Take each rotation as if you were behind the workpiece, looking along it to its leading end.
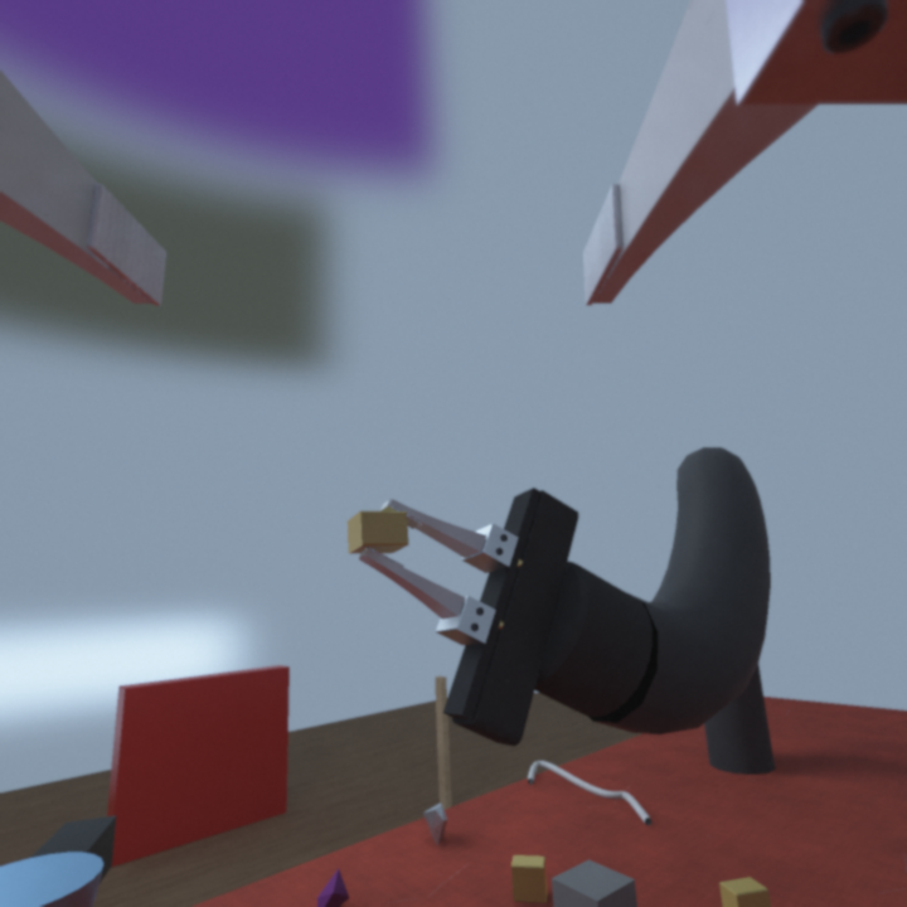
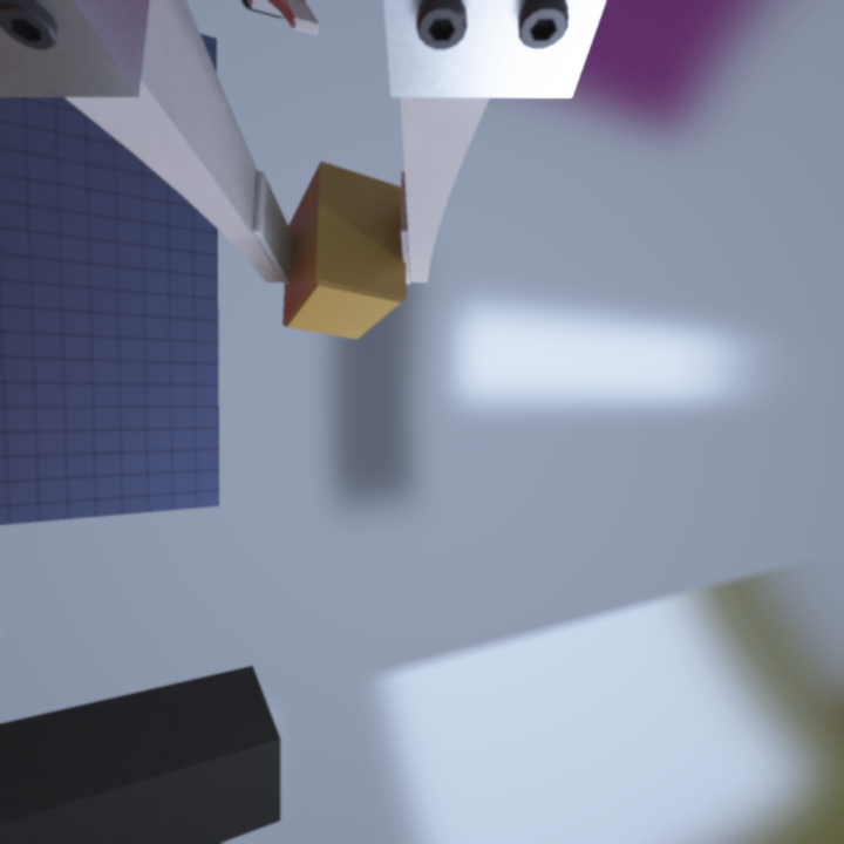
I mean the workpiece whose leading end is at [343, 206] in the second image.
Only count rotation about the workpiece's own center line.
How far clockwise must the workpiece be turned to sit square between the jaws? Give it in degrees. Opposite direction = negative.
-28
